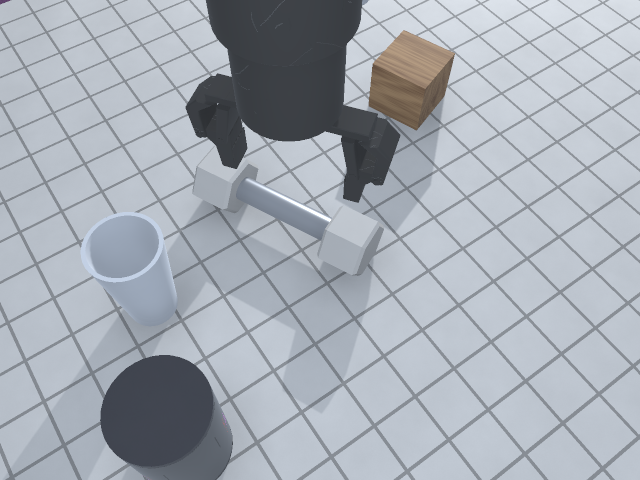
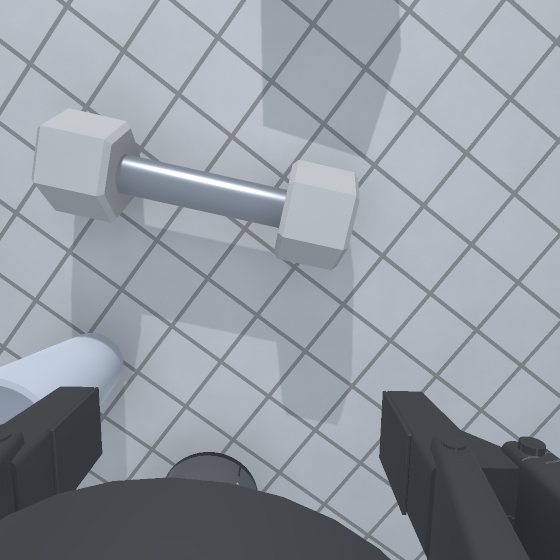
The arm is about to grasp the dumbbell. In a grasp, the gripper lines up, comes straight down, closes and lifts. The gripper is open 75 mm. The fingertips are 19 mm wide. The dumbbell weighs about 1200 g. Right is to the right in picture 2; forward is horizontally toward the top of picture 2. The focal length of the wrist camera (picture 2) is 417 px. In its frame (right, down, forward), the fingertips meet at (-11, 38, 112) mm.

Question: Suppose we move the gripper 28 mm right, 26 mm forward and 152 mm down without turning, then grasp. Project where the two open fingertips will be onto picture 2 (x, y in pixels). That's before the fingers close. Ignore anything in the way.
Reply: (248, 260) and (369, 262)

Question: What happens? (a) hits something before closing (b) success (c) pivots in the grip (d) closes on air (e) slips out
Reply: e

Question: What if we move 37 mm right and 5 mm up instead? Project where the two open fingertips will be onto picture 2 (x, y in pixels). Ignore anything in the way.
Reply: (238, 429) and (530, 433)

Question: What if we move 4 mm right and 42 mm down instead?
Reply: (160, 364) and (363, 367)

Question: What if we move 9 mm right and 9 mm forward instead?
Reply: (132, 387) and (415, 391)
